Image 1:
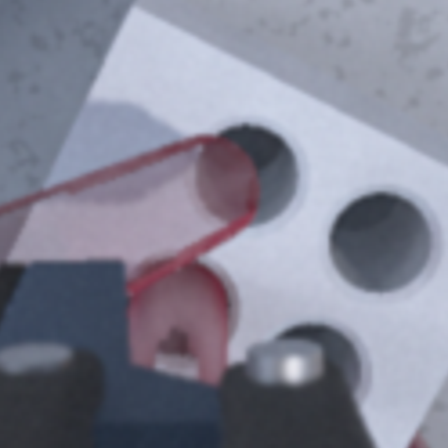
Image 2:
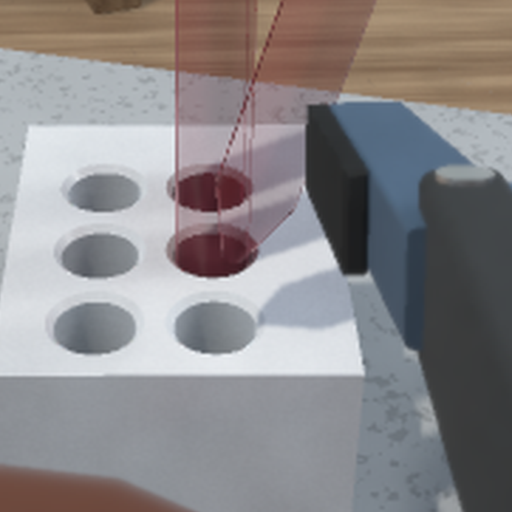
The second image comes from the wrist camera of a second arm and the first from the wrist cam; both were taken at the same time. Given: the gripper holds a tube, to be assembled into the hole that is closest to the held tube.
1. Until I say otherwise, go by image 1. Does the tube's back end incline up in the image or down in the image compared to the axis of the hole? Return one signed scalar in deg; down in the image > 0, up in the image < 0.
0
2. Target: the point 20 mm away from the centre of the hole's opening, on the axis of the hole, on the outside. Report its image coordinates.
x=249, y=204
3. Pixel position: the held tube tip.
x=239, y=174
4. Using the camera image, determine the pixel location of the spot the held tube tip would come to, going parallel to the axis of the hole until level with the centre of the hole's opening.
x=238, y=155
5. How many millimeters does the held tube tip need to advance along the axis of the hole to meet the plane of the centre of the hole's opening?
15.2 mm
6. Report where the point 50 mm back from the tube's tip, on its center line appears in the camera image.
x=78, y=248
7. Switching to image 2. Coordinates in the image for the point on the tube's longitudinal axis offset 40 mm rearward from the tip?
x=314, y=37
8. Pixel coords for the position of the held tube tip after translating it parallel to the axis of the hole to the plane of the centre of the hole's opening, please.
x=229, y=329
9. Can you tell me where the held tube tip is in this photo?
x=231, y=258
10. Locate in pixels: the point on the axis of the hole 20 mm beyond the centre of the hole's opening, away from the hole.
x=216, y=226
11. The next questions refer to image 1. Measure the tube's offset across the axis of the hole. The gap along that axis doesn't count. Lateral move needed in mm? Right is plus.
1.2 mm
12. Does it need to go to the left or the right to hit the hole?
right
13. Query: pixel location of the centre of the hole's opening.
x=246, y=177
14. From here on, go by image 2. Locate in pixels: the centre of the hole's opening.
x=215, y=321
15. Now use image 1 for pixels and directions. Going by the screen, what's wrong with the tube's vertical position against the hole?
It's high
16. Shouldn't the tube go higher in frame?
No
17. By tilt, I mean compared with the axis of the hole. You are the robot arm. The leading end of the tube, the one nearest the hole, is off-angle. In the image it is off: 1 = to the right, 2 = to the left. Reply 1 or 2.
1
